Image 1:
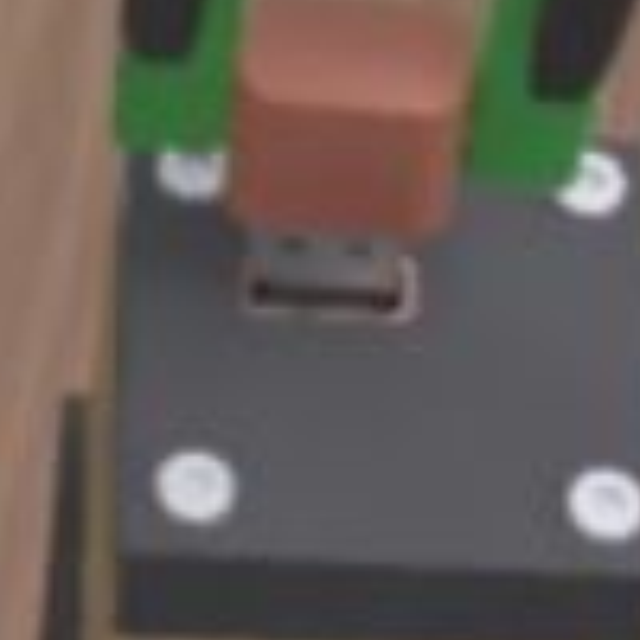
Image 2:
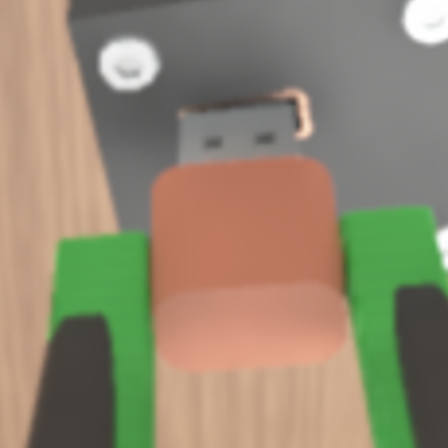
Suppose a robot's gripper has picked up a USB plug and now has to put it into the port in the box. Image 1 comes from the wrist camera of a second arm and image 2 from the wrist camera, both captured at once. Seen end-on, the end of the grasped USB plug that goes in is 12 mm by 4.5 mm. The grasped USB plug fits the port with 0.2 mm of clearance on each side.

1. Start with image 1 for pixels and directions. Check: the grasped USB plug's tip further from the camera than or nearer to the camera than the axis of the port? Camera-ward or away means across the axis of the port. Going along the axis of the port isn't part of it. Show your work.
Image 1: leading end at (321, 261), port at (327, 285)
Image 2: leading end at (238, 125), port at (245, 122)
Let g be the gap along the axis, d the offset away from image 1's camera, and s the offset to the right in image 1
s ≈ -0.8 mm
In image 1 it looks 1.8 mm out along the axis: 0.57 g + 0.82 d = 1.8
In image 2 it looks 0.2 mm out along the axis: 0.56 g - 0.82 d + 0.09 s = 0.2
Solving: g = 1.8 mm, d = 0.9 mm
Final answer: Further

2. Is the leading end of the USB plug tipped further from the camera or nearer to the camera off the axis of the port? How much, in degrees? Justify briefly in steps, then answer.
If it were straight, the USB plug would be seen about 35° from end-on
It's seen about 32° from end-on
Its tail end leans 35 - 32 = 3° nearer to the camera, so its leading end points further from the camera
Final answer: 3 degrees further

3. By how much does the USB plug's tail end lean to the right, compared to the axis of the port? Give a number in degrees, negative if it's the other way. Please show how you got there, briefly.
Leading end at (321, 261)
20 mm back along its center line: (344, 125)
If it were straight, that would be at (350, 114)
The difference has a component of 4.4 px to the left
At about 13.28 px/mm, that's 4.4 / 13.28 = 0.3 mm
Its tail end leans asin(0.3 / 20) = 1° that way, so its leading end points to the right
Final answer: -1

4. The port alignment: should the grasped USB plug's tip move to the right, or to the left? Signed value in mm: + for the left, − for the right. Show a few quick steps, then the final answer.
Leading end at (321, 261), port at (327, 285)
Gap along the axis ≈ 1.9 mm
Pushed straight in, it lands at (318, 274)
Its miss has a component of 10.4 px to the left
Scale that way ≈ 12.52 px/mm
Offset = 10.4 / 12.52 = 0.8 mm
Final answer: -0.8
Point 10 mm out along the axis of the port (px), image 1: (341, 214)
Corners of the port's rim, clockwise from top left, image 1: (249, 256), (404, 263), (406, 313), (250, 307)
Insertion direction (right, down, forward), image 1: [0.05, 0.52, 0.85]
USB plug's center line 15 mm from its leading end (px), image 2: (244, 217)
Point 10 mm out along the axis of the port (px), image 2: (250, 177)
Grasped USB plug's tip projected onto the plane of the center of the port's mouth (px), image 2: (237, 115)
